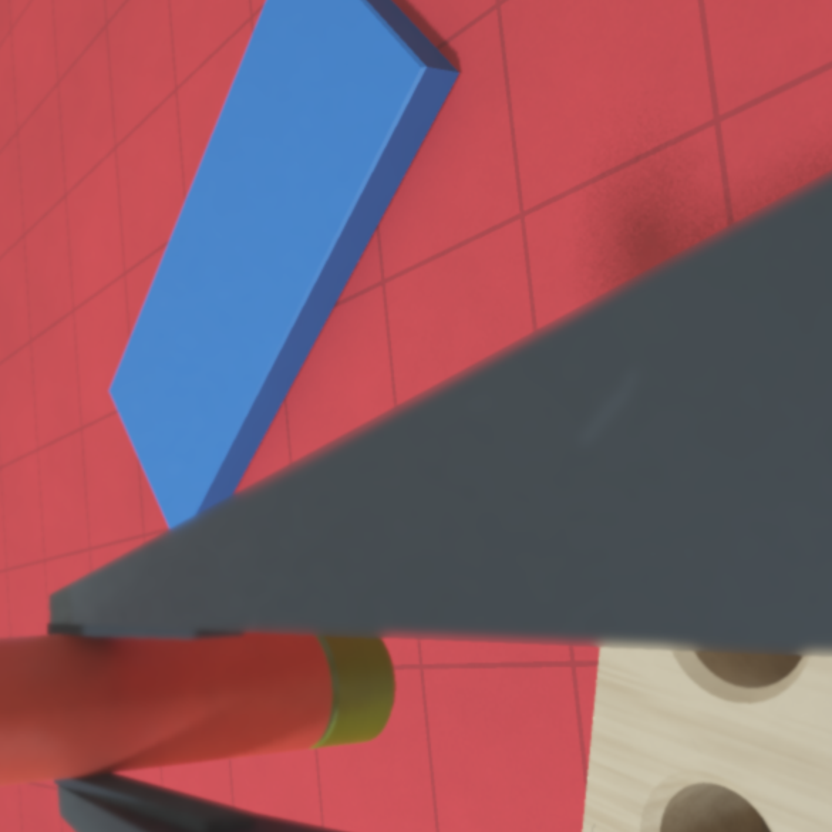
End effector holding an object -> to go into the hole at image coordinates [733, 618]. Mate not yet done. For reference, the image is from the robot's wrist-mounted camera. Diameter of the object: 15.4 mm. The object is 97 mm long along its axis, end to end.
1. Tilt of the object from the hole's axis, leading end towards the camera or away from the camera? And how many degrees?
0 deg

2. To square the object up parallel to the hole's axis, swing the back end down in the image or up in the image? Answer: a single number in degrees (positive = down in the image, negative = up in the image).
0

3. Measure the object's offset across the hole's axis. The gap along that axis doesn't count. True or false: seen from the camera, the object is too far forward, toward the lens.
False

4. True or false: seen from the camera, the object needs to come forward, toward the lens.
True

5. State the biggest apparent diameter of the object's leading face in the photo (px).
111

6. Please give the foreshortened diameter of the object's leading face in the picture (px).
65

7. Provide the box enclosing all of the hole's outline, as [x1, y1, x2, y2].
[673, 547, 800, 688]

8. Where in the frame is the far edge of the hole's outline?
(674, 624)

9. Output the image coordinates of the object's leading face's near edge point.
(395, 675)

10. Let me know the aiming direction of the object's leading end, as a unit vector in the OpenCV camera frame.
[0.91, -0.02, 0.42]

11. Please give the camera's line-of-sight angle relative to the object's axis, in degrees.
54

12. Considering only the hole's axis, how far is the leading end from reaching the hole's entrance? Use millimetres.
37.5 mm

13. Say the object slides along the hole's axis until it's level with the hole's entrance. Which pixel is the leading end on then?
(588, 656)
